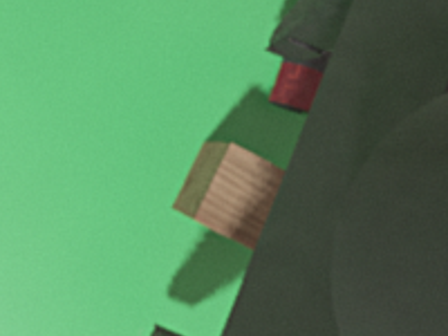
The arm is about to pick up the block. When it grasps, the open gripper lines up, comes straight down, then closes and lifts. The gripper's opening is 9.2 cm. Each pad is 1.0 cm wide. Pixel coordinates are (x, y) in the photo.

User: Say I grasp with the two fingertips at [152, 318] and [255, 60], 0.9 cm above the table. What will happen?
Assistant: It's held firmly, and lifts cleanly.
